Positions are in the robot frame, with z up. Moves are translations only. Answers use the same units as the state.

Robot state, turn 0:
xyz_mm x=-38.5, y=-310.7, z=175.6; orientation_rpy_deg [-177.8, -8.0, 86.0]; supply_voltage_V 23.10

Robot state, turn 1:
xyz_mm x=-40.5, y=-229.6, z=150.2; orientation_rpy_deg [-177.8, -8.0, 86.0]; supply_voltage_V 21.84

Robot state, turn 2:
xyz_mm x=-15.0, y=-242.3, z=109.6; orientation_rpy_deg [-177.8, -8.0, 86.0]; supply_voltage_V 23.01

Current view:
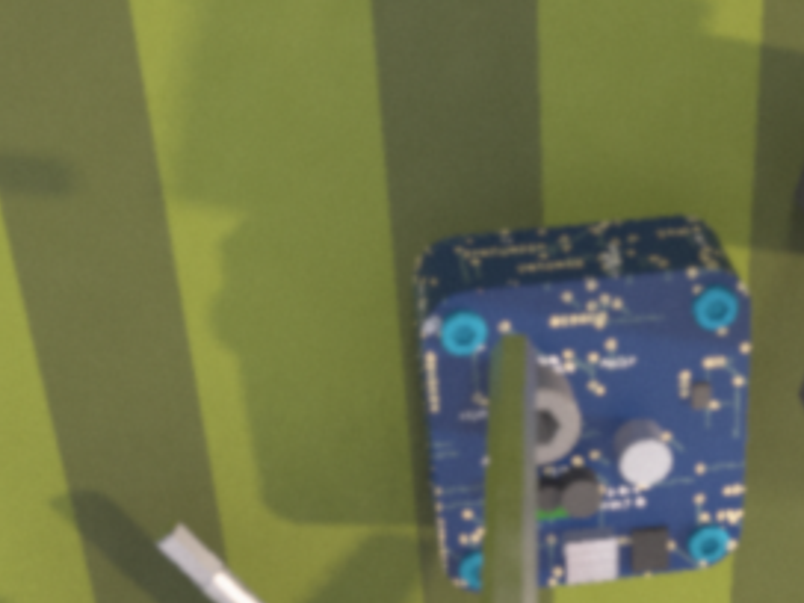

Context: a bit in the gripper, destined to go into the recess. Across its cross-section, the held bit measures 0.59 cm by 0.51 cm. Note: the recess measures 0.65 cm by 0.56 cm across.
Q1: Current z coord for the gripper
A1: 109.6
